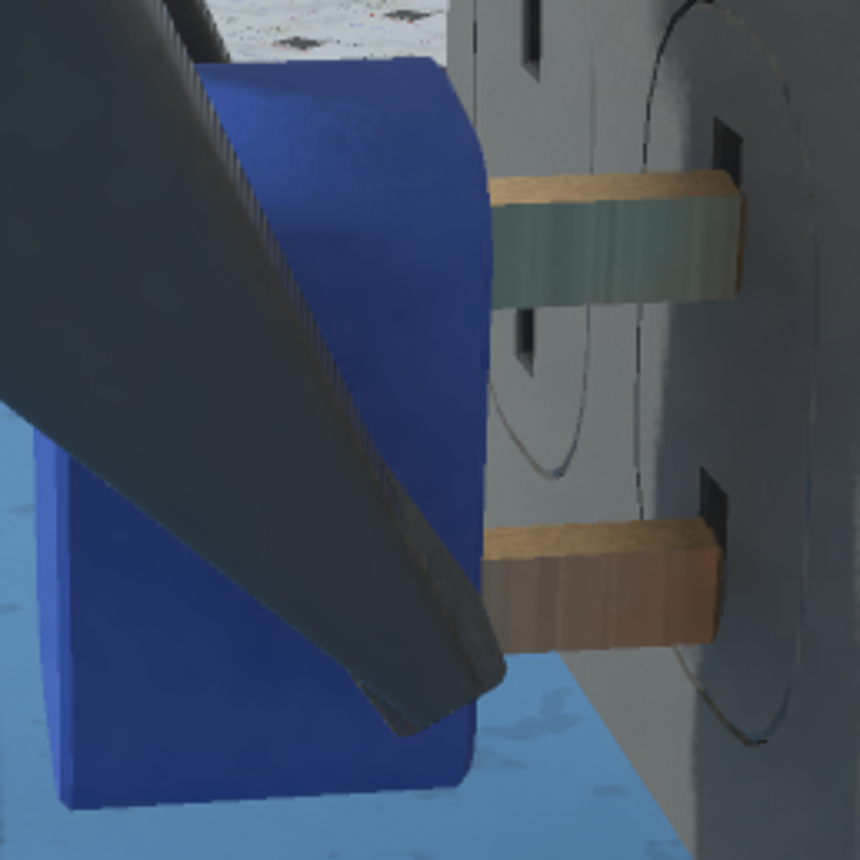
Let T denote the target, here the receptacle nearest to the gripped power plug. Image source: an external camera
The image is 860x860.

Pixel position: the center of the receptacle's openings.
(718, 369)
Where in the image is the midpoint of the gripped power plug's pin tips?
(726, 410)
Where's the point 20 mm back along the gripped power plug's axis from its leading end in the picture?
(384, 426)
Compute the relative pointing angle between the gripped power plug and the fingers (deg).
58
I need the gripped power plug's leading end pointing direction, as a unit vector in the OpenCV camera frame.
[0.99, -0.04, 0.14]
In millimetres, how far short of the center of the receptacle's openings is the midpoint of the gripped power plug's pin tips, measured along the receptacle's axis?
2 mm
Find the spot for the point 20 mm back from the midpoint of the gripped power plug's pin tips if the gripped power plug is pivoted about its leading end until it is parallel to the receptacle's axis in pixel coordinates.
(387, 431)
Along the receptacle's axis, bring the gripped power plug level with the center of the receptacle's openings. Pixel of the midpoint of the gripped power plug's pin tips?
(753, 408)
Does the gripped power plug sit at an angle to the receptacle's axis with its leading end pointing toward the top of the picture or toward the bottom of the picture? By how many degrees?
1° down
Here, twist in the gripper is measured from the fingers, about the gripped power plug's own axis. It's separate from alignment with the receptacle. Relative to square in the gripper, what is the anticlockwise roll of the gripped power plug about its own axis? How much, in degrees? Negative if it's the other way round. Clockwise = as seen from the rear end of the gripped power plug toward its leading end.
+8
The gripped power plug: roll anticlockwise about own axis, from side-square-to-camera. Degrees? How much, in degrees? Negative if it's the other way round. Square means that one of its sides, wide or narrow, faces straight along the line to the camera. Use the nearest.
-25
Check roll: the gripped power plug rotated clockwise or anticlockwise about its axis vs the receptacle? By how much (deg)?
6° clockwise
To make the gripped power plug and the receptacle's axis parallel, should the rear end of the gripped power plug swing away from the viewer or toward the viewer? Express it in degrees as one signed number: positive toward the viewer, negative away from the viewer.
+3
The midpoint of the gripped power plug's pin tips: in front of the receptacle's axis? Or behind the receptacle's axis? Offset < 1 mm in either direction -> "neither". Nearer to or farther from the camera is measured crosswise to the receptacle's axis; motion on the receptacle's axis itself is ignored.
In front
